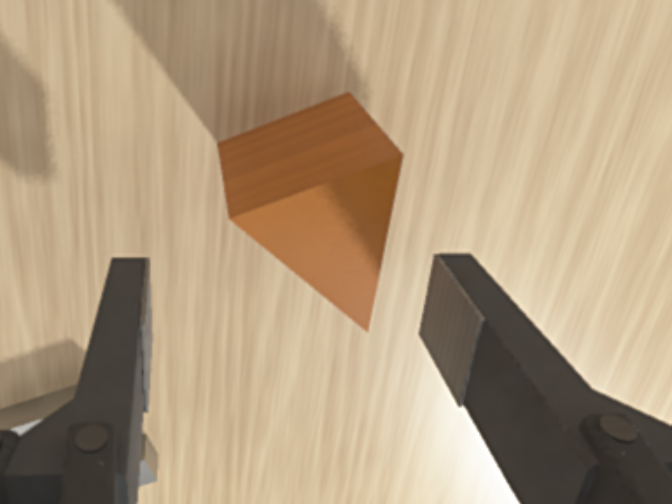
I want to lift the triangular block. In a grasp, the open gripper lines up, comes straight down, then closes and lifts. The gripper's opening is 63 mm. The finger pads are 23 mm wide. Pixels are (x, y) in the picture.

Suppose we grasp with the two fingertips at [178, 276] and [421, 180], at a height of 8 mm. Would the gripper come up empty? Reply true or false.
false
